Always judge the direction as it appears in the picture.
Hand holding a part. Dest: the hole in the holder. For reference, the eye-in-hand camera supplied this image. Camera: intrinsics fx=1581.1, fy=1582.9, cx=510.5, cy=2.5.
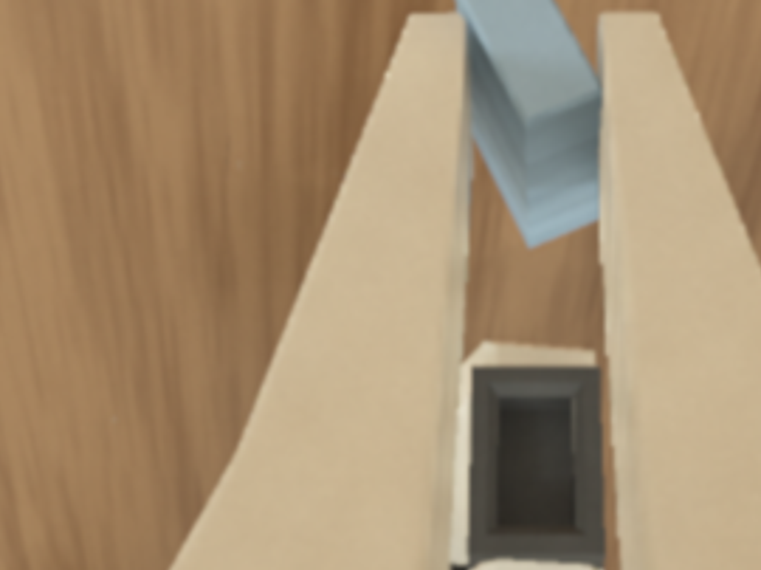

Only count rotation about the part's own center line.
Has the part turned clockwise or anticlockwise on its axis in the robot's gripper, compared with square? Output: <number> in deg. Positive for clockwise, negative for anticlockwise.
-25
